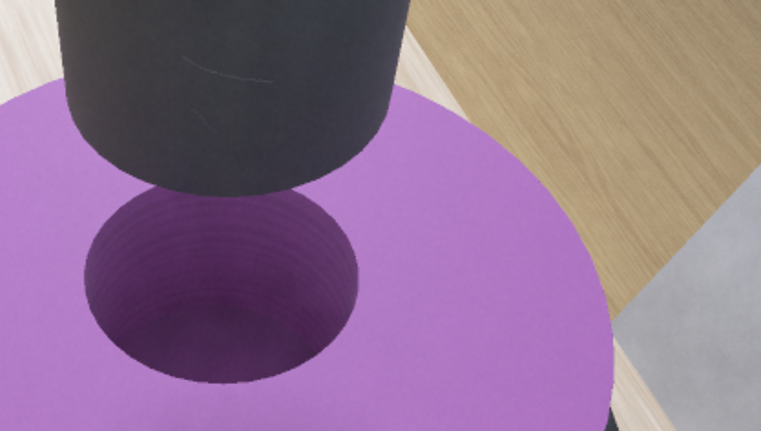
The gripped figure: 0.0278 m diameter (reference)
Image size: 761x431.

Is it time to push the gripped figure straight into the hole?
Yes. It's lined up and straight, so slide it straight in.

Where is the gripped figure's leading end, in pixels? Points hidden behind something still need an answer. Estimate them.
[227, 84]

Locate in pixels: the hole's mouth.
[220, 271]

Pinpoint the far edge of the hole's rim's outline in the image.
[224, 174]

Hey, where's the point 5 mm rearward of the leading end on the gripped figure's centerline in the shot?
[229, 34]

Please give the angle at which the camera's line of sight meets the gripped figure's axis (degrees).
51

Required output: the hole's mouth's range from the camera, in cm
11.3 cm

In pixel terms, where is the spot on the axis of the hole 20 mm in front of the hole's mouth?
[226, 122]

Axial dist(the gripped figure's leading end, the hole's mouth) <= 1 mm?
No

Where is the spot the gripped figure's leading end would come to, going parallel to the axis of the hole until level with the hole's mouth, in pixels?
[219, 272]

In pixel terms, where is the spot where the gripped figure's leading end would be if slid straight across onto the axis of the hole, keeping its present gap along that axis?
[228, 83]
